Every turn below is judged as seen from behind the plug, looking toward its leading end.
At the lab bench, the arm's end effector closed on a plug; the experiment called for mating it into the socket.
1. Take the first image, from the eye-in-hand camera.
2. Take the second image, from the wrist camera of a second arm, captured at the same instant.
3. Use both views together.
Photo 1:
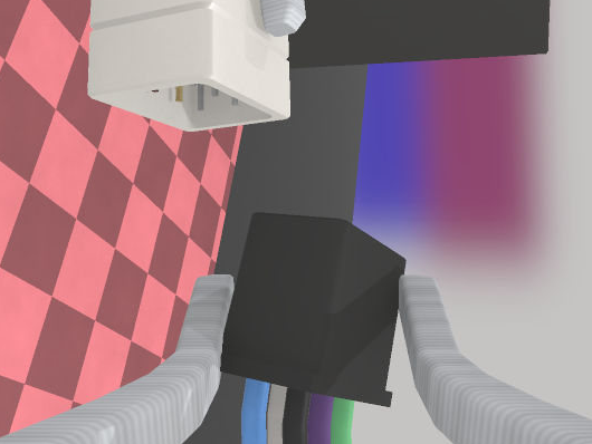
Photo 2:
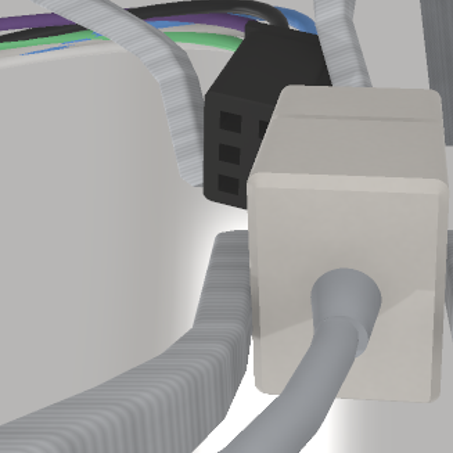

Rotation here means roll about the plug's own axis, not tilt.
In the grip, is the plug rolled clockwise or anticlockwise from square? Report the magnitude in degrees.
Anticlockwise, 30°
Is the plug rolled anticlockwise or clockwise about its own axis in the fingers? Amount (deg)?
Anticlockwise, 30°
